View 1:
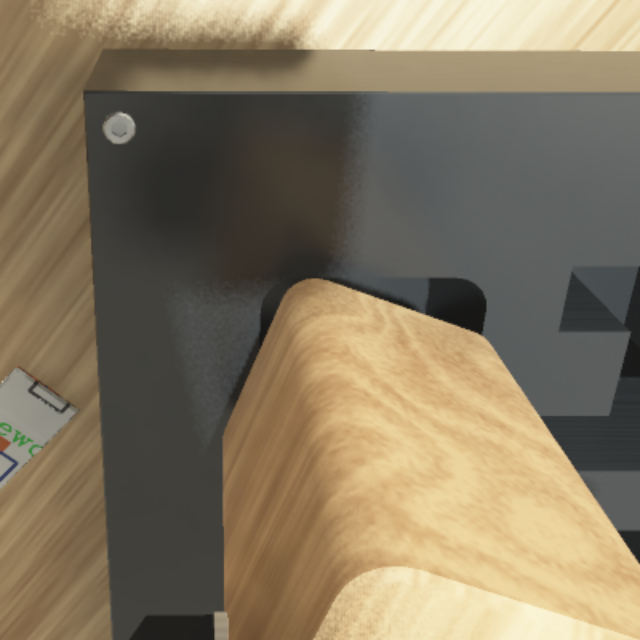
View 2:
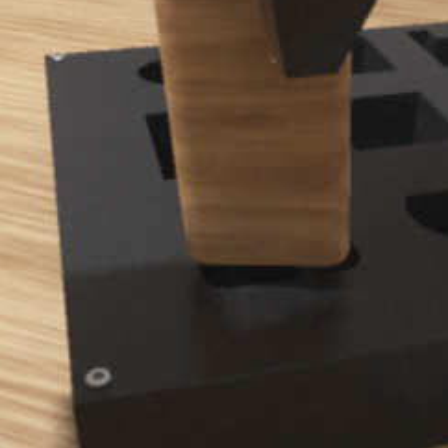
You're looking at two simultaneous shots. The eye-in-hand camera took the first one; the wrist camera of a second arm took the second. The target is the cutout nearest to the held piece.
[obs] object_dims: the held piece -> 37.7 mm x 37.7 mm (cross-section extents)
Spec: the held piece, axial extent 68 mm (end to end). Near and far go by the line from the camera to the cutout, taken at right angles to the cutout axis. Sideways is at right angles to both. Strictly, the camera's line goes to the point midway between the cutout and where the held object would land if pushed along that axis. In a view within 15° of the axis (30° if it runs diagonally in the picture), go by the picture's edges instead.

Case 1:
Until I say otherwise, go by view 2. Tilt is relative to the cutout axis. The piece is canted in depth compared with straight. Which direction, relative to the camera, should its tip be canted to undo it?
Toward the camera

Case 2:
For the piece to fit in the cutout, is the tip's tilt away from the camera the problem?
Yes

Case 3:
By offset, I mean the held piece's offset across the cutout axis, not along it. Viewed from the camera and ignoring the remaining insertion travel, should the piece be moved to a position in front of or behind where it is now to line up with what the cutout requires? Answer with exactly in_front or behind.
behind

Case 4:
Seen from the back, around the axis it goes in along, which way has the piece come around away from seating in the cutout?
Clockwise

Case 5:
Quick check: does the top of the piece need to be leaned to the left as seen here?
No.

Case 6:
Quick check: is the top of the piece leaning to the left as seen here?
Yes.

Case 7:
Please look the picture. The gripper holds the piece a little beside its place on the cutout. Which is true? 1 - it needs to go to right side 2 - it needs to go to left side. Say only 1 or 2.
2
